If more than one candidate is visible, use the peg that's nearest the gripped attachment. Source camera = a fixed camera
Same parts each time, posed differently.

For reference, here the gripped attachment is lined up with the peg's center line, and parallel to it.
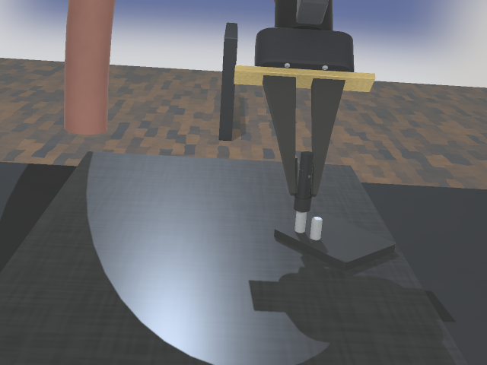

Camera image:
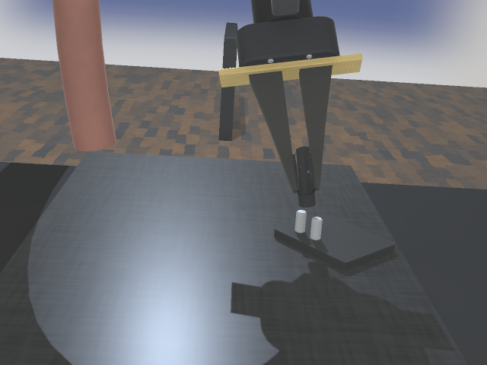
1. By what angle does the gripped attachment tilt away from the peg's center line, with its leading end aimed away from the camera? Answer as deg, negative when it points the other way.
4

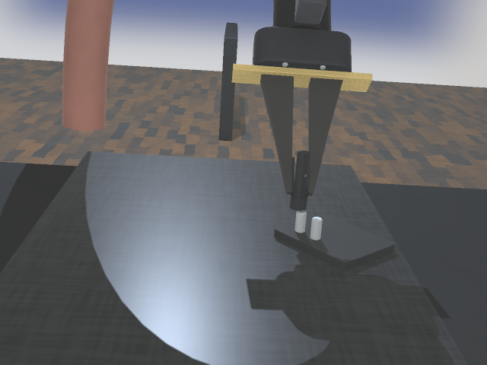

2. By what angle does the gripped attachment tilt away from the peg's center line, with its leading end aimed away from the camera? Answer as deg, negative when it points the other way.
0

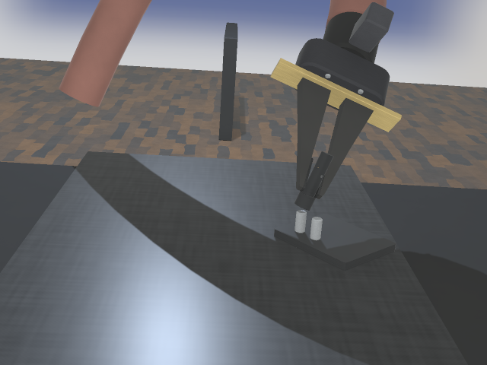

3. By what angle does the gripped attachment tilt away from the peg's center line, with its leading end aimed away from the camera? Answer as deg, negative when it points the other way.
-12

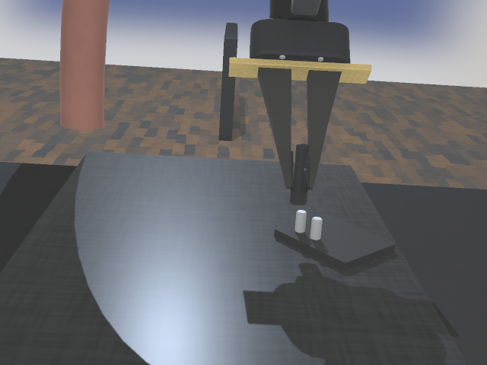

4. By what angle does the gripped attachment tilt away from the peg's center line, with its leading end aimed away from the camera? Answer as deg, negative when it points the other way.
0

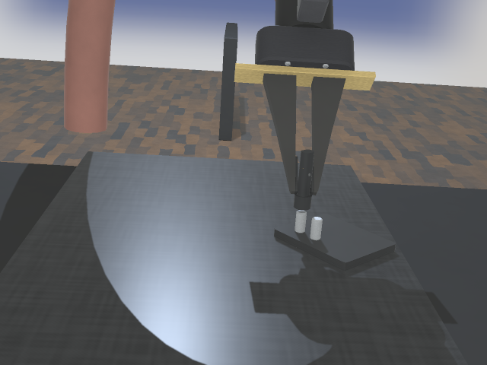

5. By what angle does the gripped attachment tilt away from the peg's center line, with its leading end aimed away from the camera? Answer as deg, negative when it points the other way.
0
